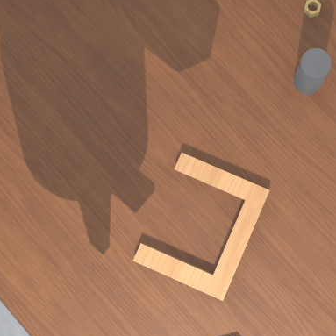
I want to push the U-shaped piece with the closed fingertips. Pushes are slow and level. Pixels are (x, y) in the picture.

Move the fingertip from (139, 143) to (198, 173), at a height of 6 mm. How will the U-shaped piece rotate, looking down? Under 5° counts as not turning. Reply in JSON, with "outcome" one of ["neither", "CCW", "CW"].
{"outcome": "CW"}

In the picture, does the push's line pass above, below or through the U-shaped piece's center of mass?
Above it

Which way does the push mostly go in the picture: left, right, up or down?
right
